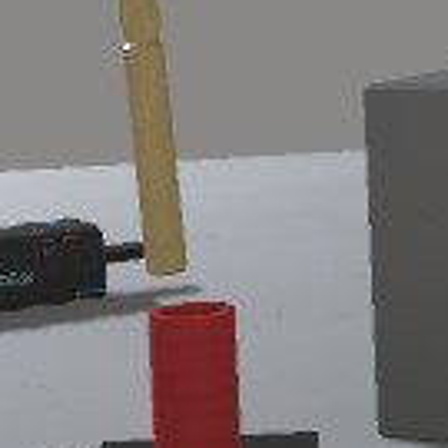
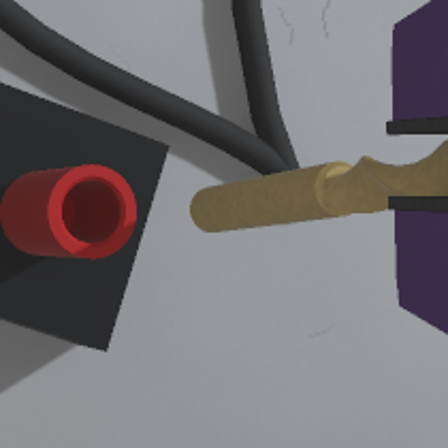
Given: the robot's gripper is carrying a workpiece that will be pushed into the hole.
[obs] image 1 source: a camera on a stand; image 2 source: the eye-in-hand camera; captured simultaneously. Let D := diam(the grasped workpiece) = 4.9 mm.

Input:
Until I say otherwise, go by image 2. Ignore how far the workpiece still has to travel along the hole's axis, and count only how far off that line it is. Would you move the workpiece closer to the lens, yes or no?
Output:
Yes
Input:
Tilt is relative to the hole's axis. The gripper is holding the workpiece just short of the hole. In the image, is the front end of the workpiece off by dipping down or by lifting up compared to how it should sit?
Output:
down
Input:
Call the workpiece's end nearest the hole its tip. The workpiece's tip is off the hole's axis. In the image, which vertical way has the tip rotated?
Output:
Down
